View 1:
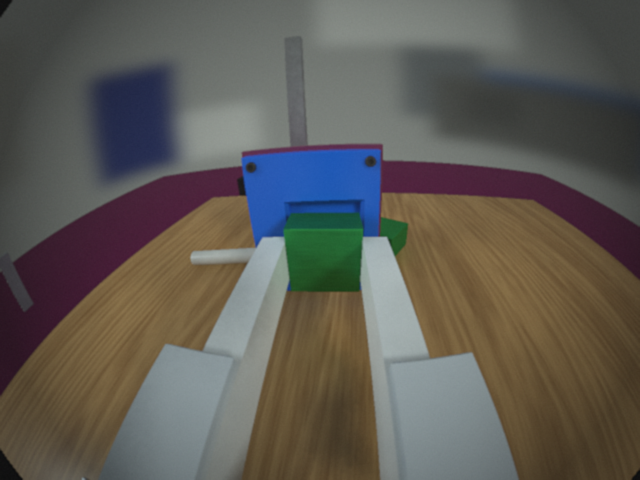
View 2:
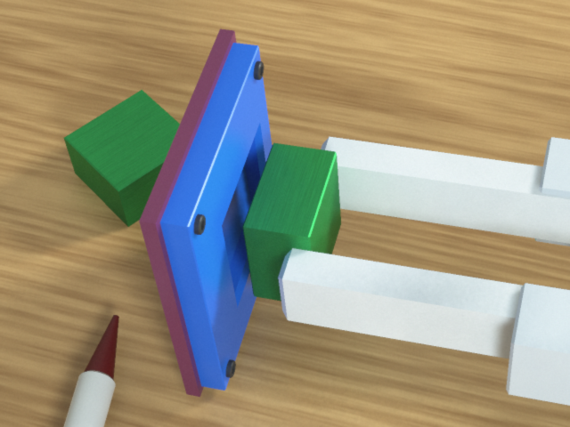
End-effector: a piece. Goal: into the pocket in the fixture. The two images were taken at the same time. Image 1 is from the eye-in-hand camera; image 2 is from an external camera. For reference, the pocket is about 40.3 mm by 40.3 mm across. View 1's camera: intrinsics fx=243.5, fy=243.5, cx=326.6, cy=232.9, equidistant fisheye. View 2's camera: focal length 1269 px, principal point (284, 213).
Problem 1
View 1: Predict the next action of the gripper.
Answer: It's lined up and straight, so push it straight in.
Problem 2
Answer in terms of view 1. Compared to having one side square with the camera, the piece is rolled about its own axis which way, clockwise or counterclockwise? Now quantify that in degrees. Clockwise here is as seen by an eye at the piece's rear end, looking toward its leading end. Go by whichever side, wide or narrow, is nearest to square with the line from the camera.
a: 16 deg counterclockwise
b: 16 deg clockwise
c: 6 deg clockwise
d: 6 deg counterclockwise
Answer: d
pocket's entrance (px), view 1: (325, 236)
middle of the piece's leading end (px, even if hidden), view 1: (325, 242)
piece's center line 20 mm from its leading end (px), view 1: (324, 261)
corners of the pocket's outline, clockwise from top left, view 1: (287, 205), (361, 202), (359, 265), (295, 266)
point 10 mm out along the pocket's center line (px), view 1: (325, 245)
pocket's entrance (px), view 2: (248, 215)
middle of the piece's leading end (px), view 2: (262, 220)
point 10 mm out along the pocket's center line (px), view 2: (277, 220)
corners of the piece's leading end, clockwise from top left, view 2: (272, 144), (280, 214), (253, 294), (242, 226)
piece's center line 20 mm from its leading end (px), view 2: (321, 229)
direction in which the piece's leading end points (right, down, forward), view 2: [-0.96, -0.15, 0.22]
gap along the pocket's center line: 4.7 mm
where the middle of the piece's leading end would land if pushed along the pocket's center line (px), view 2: (249, 217)
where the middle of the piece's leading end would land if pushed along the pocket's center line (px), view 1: (326, 238)
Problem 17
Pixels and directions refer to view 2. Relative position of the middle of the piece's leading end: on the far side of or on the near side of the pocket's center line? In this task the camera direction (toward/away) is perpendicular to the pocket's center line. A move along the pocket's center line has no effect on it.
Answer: far side
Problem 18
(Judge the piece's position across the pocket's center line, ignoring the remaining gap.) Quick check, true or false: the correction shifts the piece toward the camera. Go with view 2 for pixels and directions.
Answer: True
